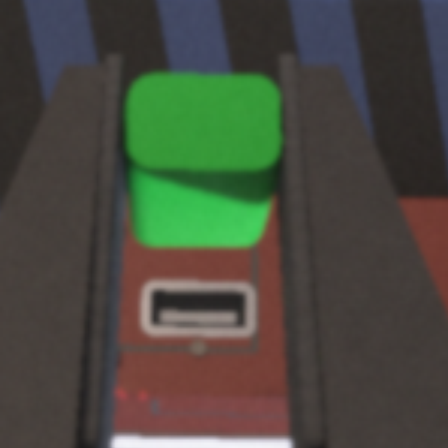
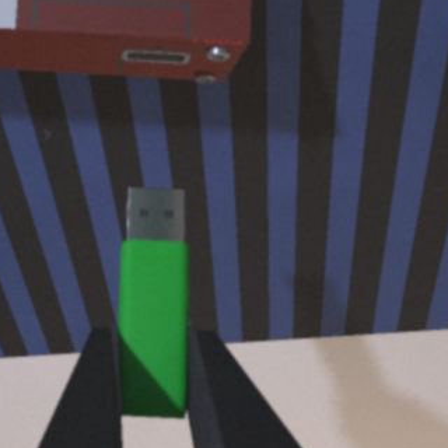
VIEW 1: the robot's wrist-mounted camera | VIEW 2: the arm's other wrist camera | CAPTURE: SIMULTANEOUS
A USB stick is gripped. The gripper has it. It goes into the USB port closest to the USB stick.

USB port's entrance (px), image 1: [198, 308]
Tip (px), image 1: [195, 227]
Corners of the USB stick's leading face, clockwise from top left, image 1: [142, 207], [248, 208], [248, 247], [141, 246]
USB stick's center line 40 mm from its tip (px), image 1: [202, 140]
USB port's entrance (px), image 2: [155, 57]
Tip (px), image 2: [155, 190]
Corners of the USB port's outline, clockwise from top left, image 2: [128, 51], [185, 55], [182, 62], [126, 58]
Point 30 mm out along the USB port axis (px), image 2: [149, 191]
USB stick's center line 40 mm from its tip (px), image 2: [151, 382]
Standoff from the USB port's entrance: 29.8 mm
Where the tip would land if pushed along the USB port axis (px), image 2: [161, 57]
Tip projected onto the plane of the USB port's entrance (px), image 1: [188, 309]

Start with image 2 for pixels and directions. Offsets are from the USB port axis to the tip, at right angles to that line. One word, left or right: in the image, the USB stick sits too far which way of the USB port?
right

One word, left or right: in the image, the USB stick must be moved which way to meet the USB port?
left

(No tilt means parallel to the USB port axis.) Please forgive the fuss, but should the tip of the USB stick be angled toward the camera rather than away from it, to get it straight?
Yes

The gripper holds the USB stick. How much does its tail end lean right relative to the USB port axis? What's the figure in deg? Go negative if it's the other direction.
1.3

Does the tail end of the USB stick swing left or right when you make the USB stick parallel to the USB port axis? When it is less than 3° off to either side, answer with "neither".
neither
